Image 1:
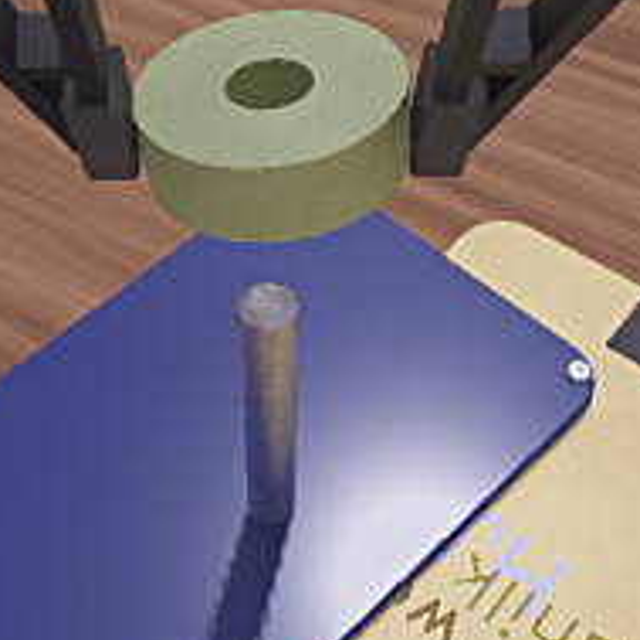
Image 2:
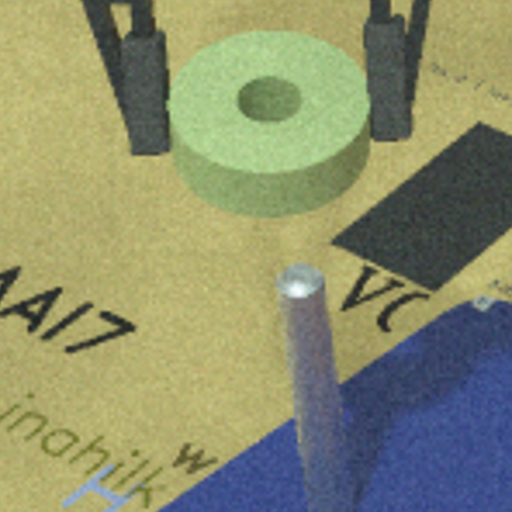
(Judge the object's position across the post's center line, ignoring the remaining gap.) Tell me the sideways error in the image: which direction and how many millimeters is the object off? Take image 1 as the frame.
Right, 1.7 mm
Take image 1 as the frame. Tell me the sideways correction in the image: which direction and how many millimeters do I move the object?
Left, 1.7 mm
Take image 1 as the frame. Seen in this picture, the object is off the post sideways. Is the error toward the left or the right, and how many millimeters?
Toward the right, 1.7 mm
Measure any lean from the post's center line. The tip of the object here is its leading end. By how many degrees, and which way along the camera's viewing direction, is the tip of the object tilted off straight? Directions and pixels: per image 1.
9° toward the camera
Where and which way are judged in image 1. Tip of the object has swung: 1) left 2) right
2
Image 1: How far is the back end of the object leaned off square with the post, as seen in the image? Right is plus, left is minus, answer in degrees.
-5°
